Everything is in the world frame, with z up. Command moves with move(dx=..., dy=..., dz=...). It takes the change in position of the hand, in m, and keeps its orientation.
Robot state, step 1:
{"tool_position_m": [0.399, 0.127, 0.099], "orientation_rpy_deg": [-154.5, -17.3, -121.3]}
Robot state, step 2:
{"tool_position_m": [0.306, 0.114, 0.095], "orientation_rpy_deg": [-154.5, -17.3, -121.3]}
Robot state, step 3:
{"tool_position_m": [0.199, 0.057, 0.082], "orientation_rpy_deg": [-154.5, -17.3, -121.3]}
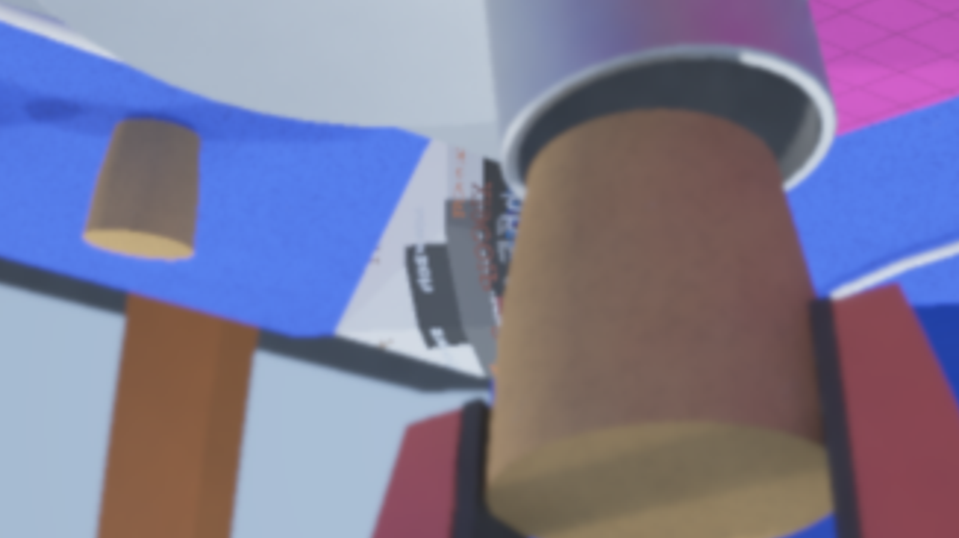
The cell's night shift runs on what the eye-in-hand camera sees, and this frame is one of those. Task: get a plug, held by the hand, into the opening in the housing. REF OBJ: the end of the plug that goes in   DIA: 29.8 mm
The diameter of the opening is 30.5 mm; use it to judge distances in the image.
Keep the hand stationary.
move(dx=0.000, dy=0.000, dz=0.000)
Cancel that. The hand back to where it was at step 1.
move(dx=0.200, dy=0.070, dz=0.017)
